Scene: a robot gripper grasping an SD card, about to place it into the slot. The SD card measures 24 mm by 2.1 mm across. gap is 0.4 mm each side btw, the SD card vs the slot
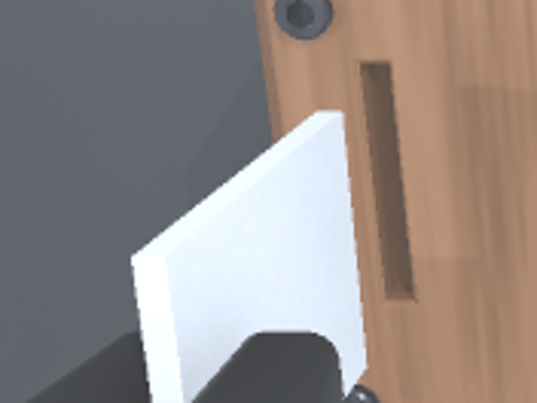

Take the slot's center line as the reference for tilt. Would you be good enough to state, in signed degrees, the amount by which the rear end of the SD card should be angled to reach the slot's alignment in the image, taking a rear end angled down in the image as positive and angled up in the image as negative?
+3°
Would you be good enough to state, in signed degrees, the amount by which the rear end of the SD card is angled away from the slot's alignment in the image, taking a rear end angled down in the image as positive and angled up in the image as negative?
-3°
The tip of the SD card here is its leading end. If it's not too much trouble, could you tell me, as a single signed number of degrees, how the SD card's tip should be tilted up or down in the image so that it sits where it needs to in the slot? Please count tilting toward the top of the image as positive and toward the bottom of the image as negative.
+3°
